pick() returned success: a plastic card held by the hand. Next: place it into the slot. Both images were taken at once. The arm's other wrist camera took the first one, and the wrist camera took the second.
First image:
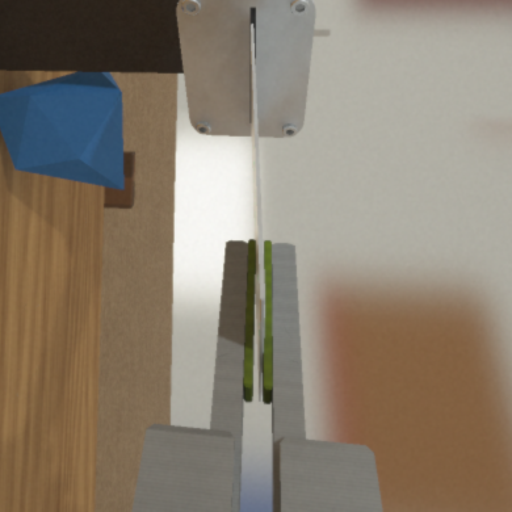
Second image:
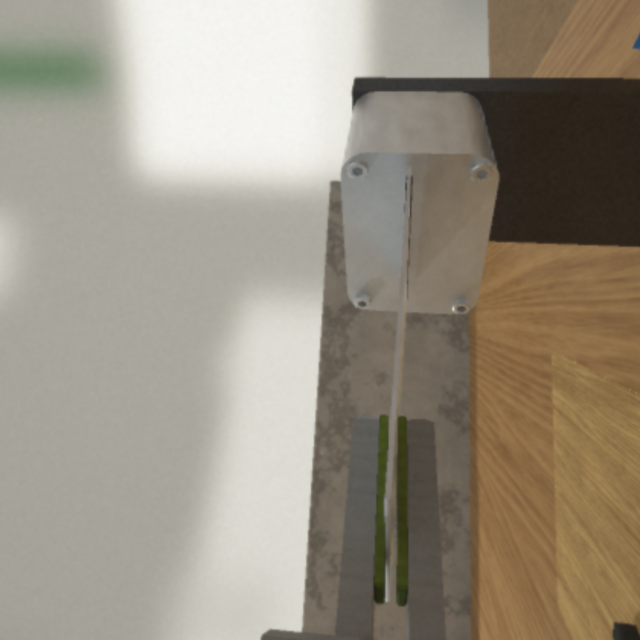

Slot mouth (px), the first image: (252, 71)
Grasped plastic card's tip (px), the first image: (252, 84)
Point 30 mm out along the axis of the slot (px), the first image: (251, 133)
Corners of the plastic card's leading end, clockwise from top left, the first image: (250, 27), (253, 27), (253, 132), (251, 132)
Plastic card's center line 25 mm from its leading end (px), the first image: (254, 135)
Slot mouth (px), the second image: (406, 244)
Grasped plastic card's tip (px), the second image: (407, 236)
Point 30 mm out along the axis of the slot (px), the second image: (406, 318)
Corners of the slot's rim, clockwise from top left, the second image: (405, 176), (412, 177), (407, 300), (401, 299)
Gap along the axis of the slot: 1.6 mm
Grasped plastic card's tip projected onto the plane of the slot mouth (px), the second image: (407, 233)
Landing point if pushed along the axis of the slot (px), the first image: (252, 82)
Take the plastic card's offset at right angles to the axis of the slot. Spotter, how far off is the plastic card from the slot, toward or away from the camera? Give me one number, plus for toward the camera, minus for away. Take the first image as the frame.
-5.2 mm
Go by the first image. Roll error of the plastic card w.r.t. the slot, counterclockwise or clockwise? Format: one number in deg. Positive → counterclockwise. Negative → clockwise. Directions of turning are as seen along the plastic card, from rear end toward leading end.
0
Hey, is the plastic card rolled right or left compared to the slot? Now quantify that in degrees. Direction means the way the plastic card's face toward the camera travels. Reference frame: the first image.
0°
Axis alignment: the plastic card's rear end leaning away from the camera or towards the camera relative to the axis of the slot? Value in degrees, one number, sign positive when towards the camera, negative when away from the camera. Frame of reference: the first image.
1
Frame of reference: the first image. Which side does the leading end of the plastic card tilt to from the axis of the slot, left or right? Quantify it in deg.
2° left
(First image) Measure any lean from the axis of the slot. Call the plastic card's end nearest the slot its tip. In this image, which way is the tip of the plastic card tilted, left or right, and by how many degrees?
Left, 2 degrees
